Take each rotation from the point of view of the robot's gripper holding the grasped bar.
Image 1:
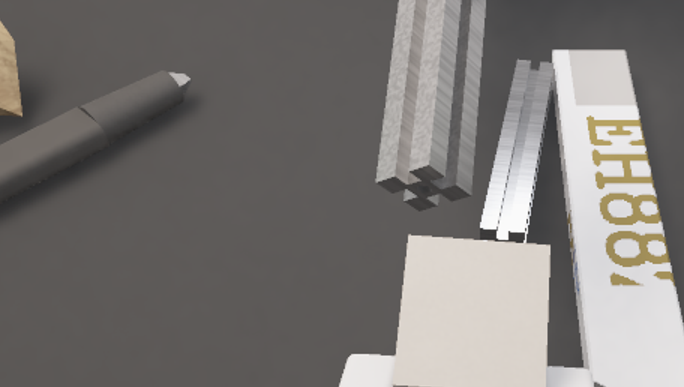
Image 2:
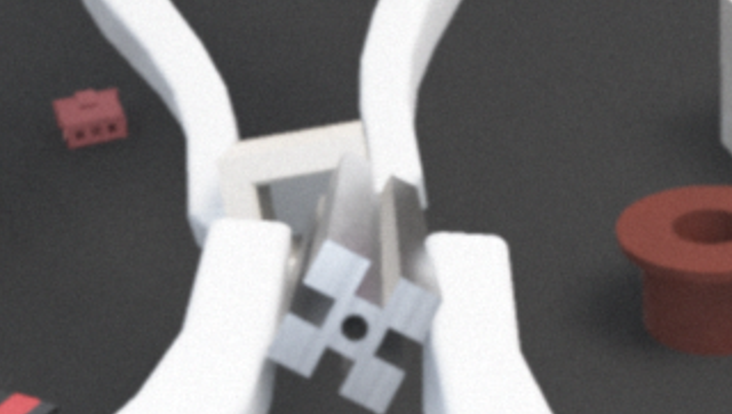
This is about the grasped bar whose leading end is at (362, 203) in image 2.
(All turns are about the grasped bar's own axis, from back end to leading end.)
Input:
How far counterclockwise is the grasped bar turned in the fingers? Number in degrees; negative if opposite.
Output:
-24
